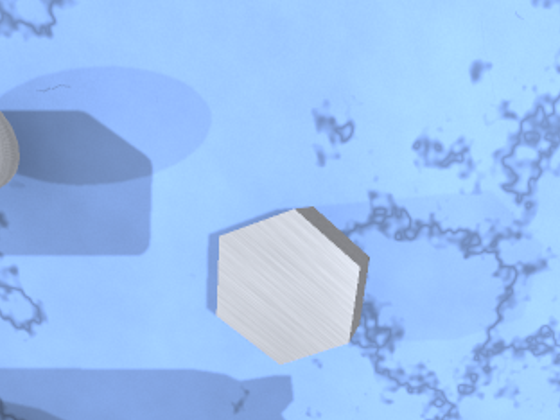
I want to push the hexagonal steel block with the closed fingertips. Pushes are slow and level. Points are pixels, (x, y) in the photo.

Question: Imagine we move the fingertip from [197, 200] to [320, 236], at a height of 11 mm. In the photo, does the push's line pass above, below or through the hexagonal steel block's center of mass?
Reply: Above it

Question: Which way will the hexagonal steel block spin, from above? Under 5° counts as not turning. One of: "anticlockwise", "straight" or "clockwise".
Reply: clockwise
